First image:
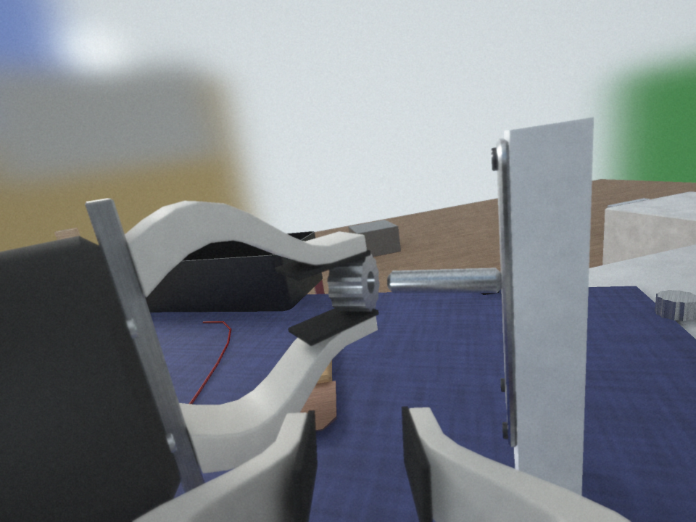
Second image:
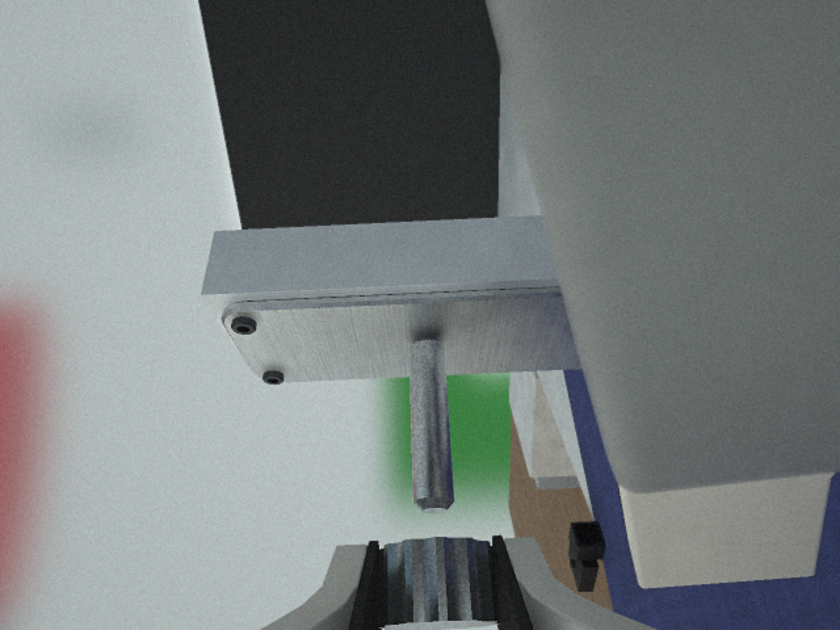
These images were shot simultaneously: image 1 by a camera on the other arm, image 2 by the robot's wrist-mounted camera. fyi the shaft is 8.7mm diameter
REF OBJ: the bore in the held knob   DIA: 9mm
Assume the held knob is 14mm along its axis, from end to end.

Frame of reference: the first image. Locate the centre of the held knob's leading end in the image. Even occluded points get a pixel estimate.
x=370, y=282

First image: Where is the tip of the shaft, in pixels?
x=388, y=282

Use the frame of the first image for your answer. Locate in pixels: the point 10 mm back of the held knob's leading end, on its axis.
x=347, y=282

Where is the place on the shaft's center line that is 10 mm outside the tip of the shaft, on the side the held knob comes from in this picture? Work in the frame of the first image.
x=364, y=282

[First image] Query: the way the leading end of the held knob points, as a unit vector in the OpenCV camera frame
[0.93, -0.04, -0.37]

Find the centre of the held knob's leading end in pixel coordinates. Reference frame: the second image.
x=435, y=548

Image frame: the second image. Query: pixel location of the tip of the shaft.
x=434, y=510

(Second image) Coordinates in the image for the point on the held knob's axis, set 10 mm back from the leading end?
x=438, y=604

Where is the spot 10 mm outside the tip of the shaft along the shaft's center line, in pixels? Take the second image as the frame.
x=436, y=562

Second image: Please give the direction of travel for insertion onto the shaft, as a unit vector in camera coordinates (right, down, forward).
[-0.03, -0.84, 0.54]

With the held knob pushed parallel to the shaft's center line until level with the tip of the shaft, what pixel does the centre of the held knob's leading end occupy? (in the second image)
x=434, y=511

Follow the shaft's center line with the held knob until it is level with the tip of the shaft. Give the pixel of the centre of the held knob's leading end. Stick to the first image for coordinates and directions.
x=388, y=281
